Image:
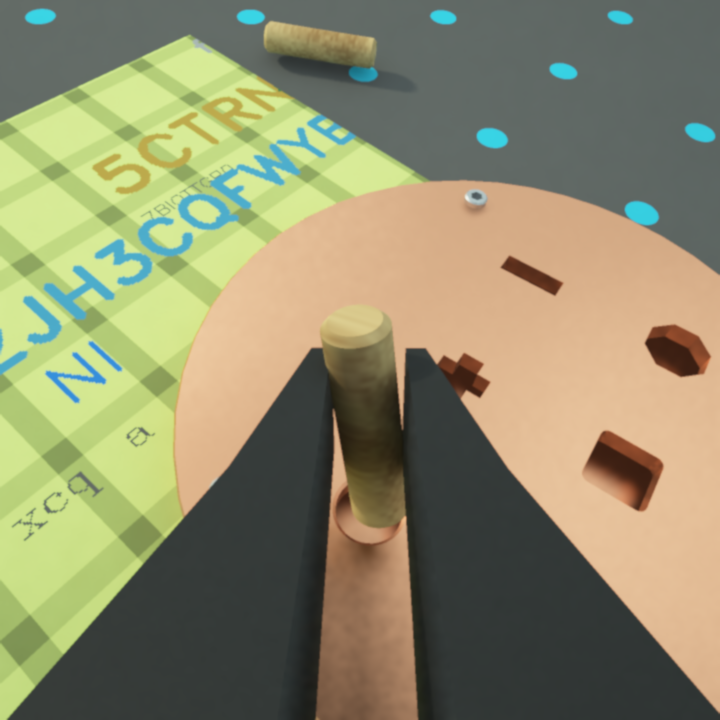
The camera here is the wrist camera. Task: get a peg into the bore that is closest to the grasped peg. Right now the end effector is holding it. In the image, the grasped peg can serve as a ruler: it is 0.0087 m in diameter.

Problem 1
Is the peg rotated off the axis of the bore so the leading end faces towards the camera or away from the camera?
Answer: towards

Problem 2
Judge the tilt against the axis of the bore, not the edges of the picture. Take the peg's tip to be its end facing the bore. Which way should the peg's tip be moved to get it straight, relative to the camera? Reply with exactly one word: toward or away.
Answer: away

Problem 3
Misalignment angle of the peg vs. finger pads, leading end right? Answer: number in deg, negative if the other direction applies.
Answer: 6

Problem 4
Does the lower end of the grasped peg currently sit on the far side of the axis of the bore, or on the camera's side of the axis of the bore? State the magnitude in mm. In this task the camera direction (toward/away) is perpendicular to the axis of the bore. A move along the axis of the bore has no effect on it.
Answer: camera's side, 3.0 mm

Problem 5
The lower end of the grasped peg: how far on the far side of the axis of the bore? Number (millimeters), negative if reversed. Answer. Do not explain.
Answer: -3.0
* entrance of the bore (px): [369, 508]
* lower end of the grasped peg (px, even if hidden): [381, 508]
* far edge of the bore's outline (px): [377, 478]
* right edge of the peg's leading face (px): [402, 511]
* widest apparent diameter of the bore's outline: 68 px
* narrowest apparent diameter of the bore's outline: 64 px
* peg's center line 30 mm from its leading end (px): [359, 351]
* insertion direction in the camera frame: [-0.07, 0.56, 0.83]
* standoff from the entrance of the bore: 9.0 mm
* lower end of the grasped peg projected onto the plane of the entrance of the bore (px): [375, 528]
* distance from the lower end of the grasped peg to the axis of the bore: 3.5 mm
